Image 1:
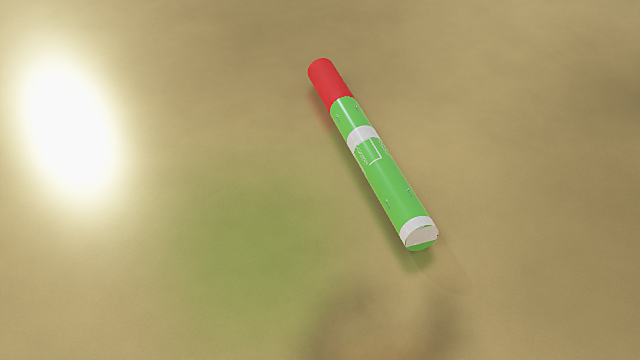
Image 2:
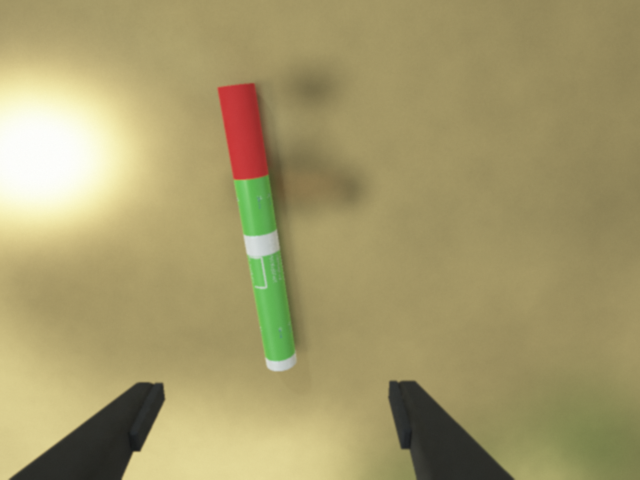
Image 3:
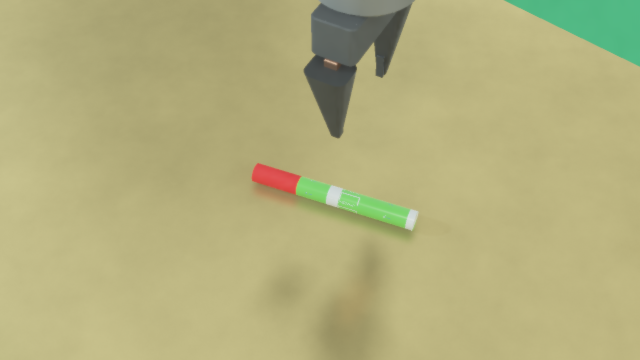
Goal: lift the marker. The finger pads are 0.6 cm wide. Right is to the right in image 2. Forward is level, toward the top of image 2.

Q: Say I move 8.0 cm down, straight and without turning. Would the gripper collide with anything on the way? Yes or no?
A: No

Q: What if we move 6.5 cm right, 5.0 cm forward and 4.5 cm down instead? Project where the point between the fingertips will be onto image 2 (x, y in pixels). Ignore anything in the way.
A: [471, 184]

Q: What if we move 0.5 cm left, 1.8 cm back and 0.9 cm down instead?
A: [264, 422]

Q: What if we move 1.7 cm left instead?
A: [215, 390]

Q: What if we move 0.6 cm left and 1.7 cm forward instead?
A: [251, 335]

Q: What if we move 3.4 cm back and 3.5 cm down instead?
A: [286, 406]

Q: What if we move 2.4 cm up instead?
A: [269, 455]
